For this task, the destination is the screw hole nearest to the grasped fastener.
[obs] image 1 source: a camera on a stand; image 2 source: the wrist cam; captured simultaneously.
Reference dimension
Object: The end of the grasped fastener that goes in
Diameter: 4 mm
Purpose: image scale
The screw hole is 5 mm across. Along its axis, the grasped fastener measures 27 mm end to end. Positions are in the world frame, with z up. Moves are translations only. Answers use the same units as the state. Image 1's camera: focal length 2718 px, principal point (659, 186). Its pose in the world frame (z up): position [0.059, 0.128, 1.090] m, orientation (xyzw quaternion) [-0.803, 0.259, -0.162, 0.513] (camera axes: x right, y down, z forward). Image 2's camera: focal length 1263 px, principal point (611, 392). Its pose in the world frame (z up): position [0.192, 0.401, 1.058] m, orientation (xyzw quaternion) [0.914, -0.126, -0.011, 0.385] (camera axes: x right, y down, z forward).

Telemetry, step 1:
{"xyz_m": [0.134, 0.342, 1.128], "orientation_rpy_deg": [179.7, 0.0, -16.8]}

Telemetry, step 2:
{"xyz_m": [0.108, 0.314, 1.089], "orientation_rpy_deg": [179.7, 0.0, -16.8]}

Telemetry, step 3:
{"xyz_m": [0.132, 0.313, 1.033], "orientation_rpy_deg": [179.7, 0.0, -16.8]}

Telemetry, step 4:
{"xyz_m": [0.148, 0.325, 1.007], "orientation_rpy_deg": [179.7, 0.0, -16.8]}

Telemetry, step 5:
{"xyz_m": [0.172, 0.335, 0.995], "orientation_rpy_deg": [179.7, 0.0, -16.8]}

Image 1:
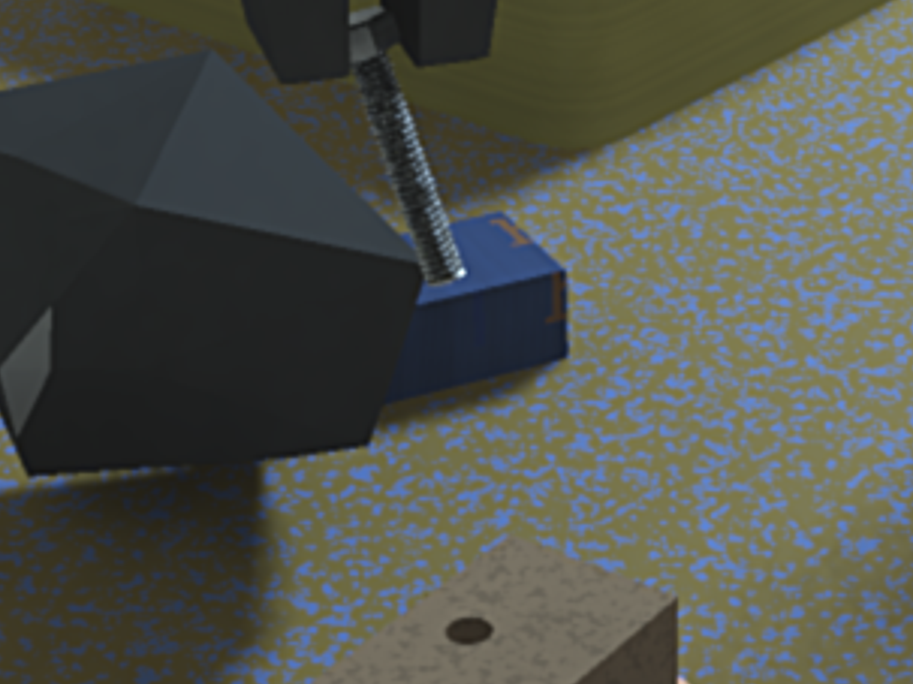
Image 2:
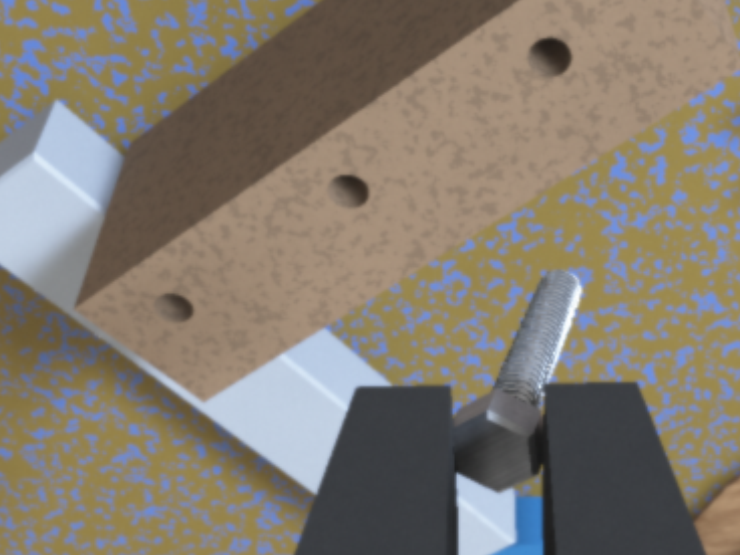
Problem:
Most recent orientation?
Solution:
[179.7, 0.0, -16.8]
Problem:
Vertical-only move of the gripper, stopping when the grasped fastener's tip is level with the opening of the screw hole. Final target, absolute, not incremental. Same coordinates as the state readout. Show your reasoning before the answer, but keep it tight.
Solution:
Now at [0.172, 0.335, 0.995]
Move by [0.000, 0.000, -0.040]
x: 0.172 + 0.000 = 0.172
y: 0.335 + 0.000 = 0.335
z: 0.995 - 0.040 = 0.955
Answer: [0.172, 0.335, 0.955]
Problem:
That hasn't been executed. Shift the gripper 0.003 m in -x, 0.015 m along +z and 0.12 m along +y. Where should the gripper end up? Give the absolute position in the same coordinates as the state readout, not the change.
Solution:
[0.169, 0.455, 1.010]
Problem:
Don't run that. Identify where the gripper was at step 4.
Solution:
[0.148, 0.325, 1.007]
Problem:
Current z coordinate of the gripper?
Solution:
0.995 m
